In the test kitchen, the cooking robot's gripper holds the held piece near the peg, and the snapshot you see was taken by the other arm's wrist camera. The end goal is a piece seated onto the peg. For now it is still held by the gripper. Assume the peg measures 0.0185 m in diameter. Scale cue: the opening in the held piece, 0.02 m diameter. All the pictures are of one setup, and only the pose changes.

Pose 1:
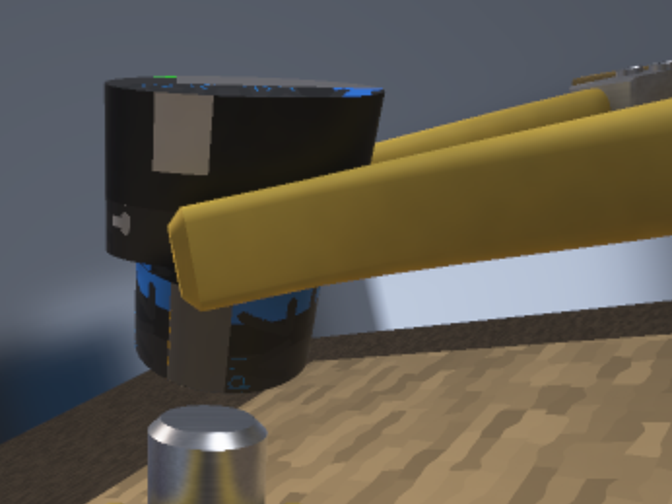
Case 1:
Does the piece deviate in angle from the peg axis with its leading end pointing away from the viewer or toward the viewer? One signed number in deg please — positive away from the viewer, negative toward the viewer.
20
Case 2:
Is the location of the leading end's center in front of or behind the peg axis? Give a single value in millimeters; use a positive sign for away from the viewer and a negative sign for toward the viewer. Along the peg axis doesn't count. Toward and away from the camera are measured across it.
6.0
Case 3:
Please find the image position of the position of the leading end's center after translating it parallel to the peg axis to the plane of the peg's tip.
(219, 407)

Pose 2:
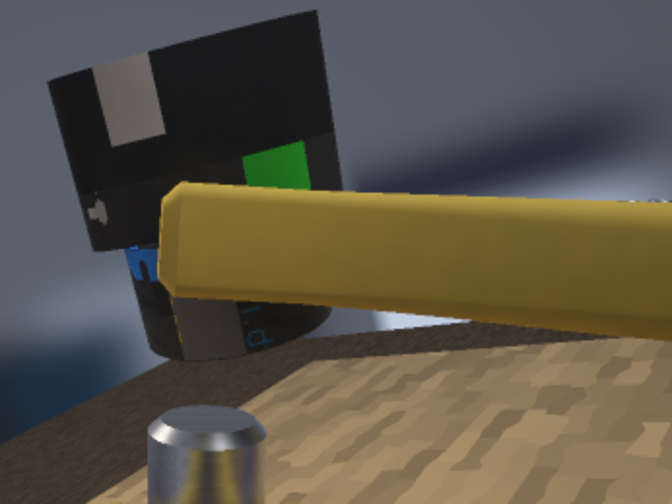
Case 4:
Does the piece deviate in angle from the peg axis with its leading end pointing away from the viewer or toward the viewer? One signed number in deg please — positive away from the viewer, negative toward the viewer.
9
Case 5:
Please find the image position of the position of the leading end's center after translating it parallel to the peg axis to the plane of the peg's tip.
(235, 418)

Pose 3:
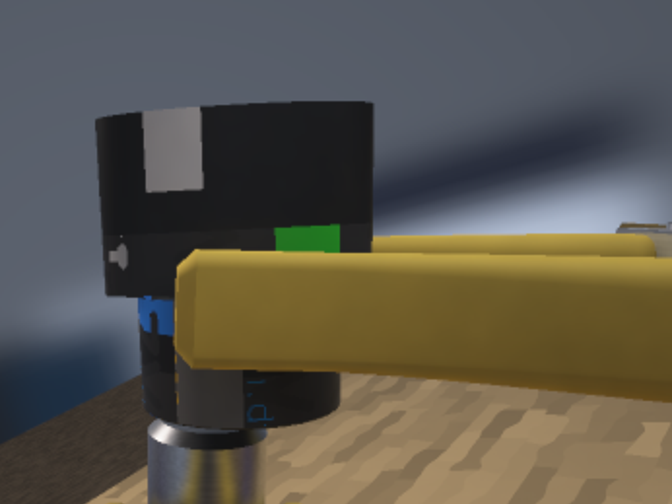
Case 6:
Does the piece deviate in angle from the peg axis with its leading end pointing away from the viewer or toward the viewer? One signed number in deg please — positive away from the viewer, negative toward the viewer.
-1
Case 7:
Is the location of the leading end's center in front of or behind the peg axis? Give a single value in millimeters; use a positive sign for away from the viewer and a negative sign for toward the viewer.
-7.7
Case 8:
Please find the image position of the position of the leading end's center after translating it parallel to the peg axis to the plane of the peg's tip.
(239, 435)

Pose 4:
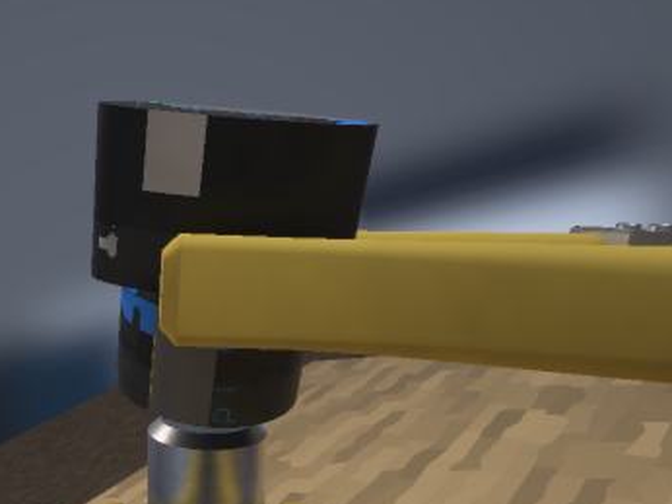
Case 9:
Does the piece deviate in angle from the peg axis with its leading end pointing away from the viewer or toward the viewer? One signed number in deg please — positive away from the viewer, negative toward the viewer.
12
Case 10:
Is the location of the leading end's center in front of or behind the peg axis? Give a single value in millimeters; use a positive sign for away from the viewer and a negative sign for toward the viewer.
-0.1
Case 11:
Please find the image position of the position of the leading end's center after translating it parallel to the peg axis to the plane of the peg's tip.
(205, 418)

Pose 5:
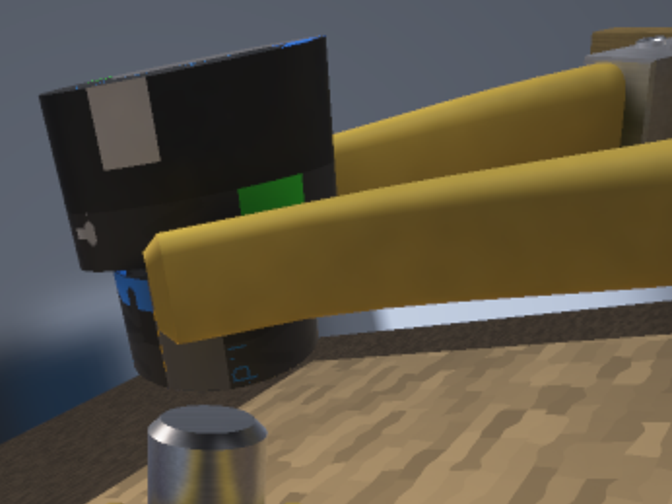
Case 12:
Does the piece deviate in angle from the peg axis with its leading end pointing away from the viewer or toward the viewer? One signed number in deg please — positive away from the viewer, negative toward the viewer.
15
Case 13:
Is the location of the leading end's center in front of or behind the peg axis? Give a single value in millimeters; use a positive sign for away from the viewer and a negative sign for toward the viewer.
-1.2
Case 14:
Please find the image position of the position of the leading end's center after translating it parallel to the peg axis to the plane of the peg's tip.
(222, 421)

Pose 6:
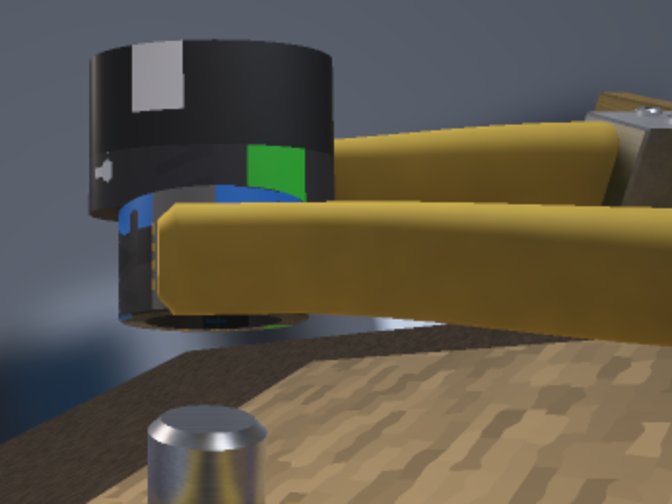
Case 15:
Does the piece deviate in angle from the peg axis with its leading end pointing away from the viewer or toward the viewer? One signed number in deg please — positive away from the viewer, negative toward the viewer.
-16
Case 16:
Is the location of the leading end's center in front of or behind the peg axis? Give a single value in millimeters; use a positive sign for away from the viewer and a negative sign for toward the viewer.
-2.4
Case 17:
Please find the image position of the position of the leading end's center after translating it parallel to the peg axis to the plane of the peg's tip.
(210, 423)

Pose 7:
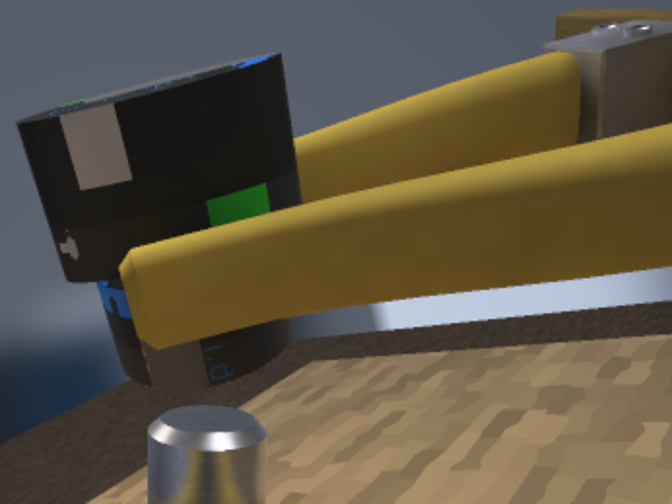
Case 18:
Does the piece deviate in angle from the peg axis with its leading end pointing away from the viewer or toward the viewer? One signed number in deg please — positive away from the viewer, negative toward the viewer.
17
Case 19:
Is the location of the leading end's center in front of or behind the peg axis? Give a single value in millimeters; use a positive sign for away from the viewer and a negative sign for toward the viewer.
5.3
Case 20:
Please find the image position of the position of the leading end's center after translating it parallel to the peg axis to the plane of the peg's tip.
(203, 408)

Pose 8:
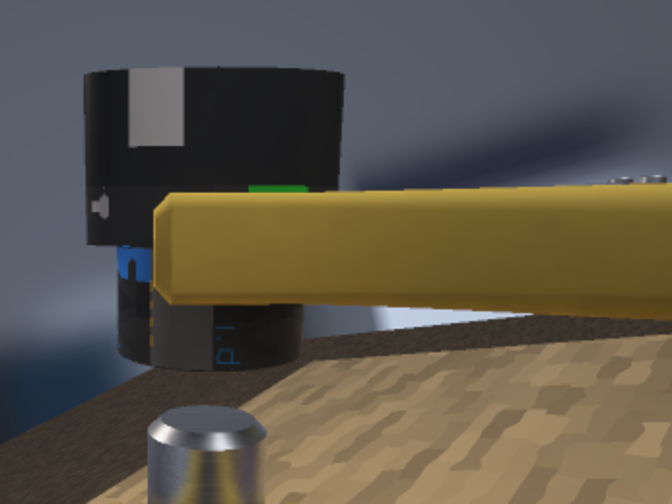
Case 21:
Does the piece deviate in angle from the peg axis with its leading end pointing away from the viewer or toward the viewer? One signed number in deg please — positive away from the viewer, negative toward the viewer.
0
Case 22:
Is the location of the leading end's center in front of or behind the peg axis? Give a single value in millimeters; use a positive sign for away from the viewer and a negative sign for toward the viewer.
0.0
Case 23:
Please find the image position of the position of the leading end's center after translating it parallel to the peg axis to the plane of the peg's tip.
(207, 418)
